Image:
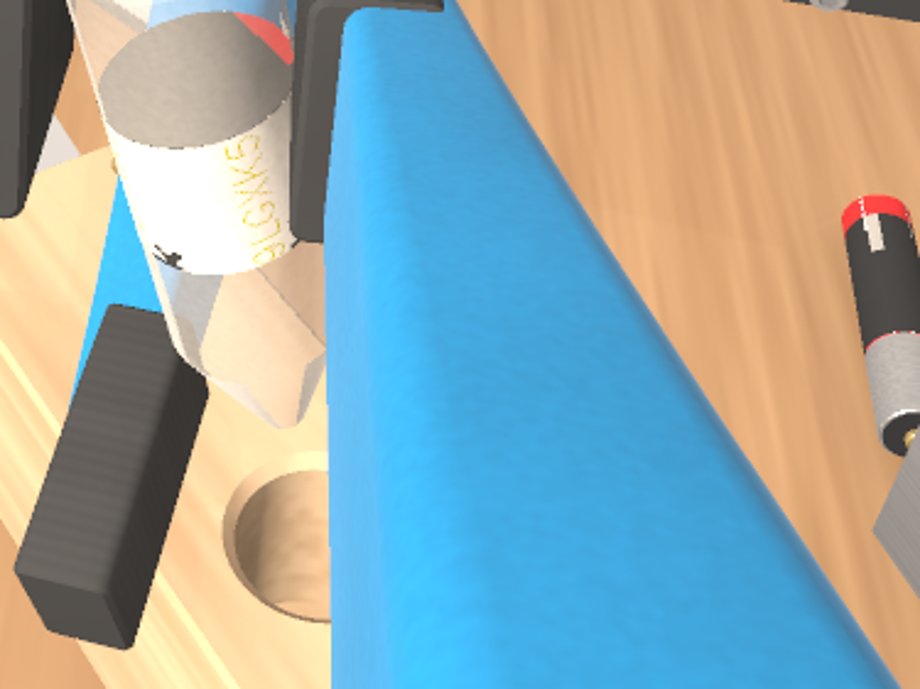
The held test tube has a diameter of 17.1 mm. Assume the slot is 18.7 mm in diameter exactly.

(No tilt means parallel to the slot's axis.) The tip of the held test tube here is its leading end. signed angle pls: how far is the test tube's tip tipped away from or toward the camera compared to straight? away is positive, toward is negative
+3.0°
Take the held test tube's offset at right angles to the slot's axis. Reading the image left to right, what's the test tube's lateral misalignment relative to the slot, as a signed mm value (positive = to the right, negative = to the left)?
-5 mm
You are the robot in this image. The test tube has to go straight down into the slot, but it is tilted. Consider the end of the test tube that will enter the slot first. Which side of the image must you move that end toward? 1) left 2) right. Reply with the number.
1
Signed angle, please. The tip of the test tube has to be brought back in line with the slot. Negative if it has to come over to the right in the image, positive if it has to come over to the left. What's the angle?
13.6°
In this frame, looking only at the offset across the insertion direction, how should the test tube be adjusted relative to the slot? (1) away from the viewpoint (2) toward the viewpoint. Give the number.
1
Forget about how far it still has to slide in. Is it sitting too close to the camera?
Yes
